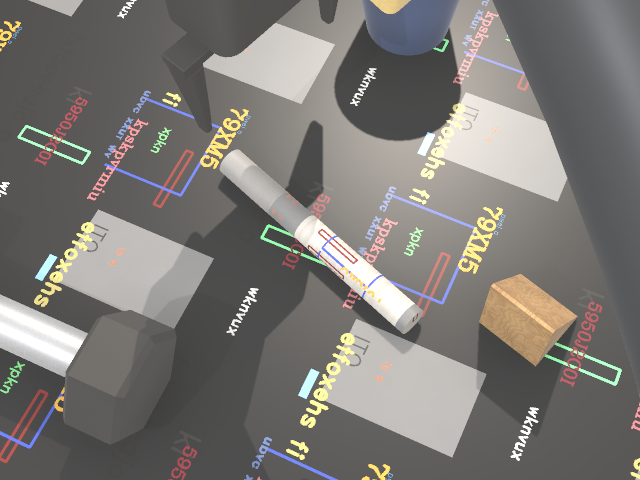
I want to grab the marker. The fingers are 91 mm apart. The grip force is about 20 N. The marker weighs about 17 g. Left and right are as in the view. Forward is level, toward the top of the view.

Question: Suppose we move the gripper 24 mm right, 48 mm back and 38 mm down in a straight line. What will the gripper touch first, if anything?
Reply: Nothing
